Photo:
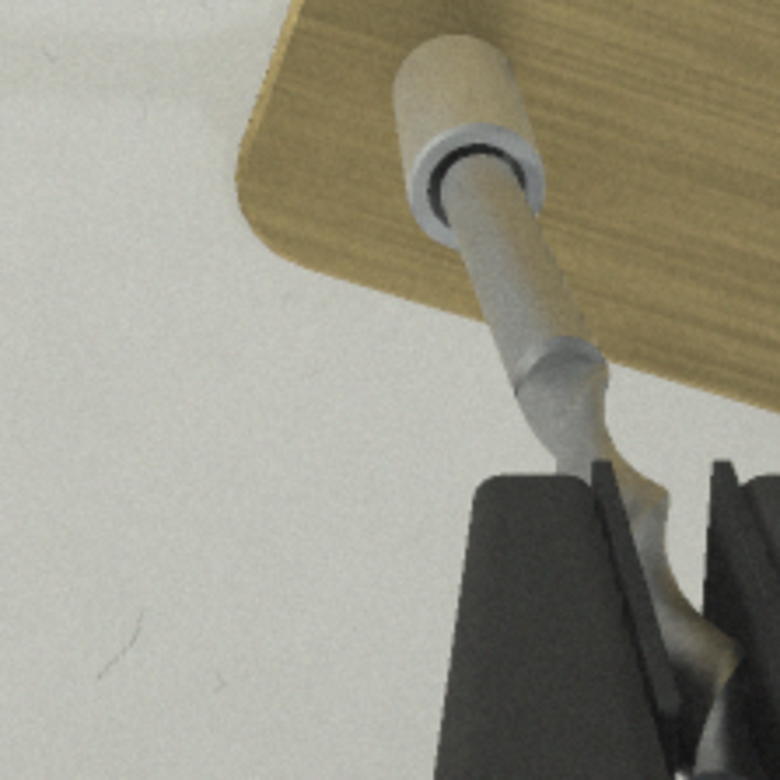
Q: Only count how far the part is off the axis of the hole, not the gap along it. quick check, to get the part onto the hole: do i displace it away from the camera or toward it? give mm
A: away from the camera, 0.7 mm
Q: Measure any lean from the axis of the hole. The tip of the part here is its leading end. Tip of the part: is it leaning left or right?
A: Left.
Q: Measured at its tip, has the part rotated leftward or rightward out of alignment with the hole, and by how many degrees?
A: Leftward, 4°
